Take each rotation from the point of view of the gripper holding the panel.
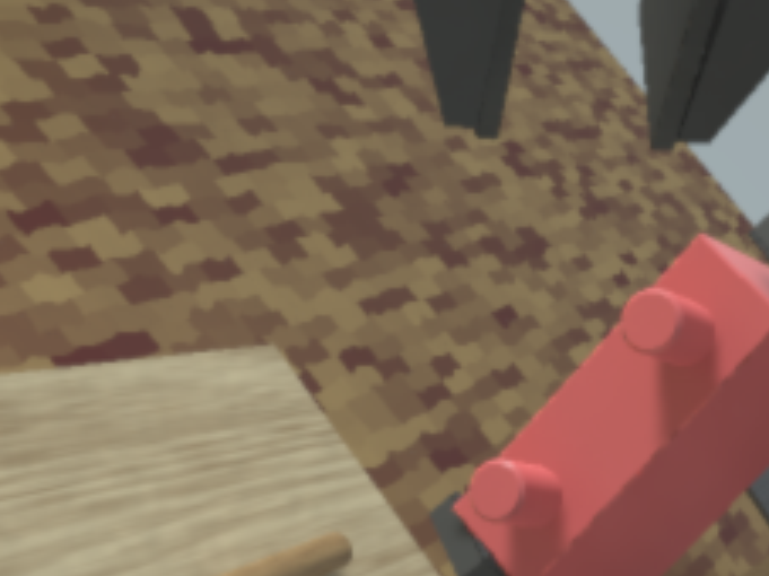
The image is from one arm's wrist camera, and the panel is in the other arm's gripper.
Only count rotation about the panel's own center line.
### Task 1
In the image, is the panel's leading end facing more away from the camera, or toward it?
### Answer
Toward
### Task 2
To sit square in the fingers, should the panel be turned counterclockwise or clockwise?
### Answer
Counterclockwise
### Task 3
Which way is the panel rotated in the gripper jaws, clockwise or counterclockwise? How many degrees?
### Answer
Clockwise, 5°
